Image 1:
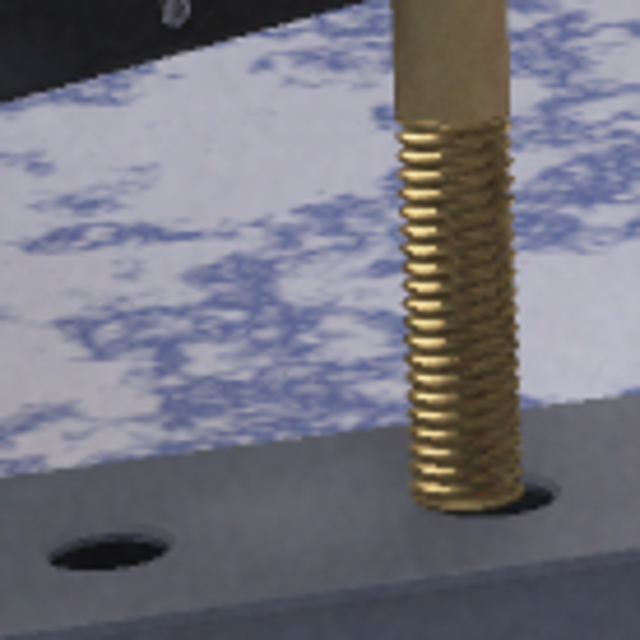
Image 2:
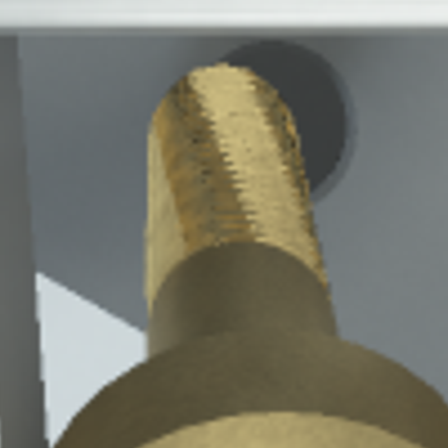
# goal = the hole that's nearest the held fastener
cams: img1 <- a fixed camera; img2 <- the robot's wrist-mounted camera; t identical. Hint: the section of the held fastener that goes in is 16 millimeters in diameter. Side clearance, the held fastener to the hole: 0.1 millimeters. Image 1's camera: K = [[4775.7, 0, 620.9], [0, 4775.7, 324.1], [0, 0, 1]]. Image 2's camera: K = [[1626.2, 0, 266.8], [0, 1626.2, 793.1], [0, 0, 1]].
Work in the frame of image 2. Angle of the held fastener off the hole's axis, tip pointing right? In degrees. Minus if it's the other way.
-3

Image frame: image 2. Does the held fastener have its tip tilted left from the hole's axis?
yes

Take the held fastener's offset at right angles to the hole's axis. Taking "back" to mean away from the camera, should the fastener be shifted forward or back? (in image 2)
forward

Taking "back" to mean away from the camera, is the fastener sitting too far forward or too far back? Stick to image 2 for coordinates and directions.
too far back

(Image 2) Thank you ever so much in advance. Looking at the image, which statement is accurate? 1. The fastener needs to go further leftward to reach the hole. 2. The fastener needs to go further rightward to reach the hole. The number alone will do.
2

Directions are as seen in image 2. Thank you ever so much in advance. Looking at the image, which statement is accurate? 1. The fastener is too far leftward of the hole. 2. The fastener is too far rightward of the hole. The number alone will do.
1
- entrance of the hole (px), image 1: (494, 494)
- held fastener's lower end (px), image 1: (467, 496)
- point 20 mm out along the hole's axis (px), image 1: (484, 356)
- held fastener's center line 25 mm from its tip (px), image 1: (460, 319)
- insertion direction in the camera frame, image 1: [0.06, 0.95, 0.30]
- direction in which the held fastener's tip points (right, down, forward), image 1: [0.03, 0.96, 0.26]
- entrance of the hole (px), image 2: (272, 131)
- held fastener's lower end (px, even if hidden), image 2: (221, 140)
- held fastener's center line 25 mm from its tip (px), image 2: (229, 218)
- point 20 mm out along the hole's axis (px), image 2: (273, 192)
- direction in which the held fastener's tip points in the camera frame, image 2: [-0.05, -0.61, 0.79]
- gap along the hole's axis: 1.4 mm
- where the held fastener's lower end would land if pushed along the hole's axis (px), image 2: (222, 136)
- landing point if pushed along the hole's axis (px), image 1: (467, 506)
